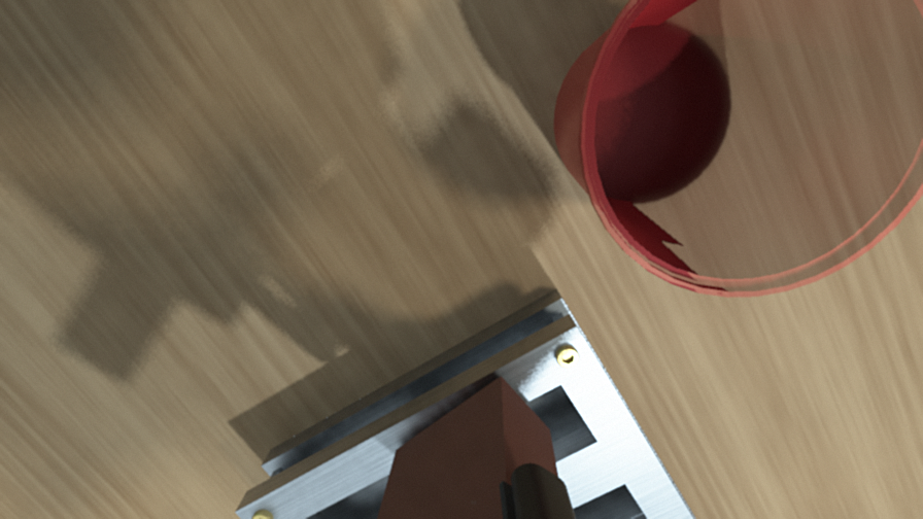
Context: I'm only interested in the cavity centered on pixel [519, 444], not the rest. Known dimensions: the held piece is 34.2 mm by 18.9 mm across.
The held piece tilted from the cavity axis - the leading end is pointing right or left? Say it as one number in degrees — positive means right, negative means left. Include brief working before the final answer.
Leading end at (471, 438)
20 mm back along its center line: (468, 499)
If it were straight, that would be at (472, 499)
The difference has a component of 4.6 px left
At about 4.72 px/mm, that's 4.6 / 4.72 = 1.0 mm
Its rear end leans asin(1.0 / 20) = 3° that way, so its leading end points right
So: 3

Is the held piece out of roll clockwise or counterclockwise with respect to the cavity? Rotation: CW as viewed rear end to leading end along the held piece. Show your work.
Across its leading end, its midline runs from (422, 470) to (523, 403)
Matched to the cavity, that would run from (417, 464) to (528, 409)
So it's rolled about 8° counterclockwise
So: Counterclockwise

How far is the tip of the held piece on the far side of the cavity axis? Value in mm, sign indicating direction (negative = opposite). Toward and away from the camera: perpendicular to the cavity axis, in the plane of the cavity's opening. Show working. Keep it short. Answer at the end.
Leading end at (471, 438), cavity at (519, 444)
Gap along the axis ≈ 1.5 mm
Pushed straight in, it lands at (471, 434)
Its miss has a component of 14.2 px toward the camera
Scale that way ≈ 3.33 px/mm
Offset = 14.2 / 3.33 = 4.3 mm
So: -4.3

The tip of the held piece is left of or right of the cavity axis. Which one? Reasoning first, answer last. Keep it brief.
Leading end at (471, 438), cavity at (519, 444)
Gap along the axis ≈ 1.5 mm
Pushed straight in, it lands at (471, 434)
Its miss has a component of 46.7 px left
Scale that way ≈ 3.93 px/mm
Offset = 46.7 / 3.93 = 11.9 mm
So: Left

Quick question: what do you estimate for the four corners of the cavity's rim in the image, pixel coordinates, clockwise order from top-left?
(441, 447), (561, 384), (598, 441), (480, 500)

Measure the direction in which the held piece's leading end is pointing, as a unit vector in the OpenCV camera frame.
[0.06, -0.29, 0.96]

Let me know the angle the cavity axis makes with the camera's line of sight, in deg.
39 degrees
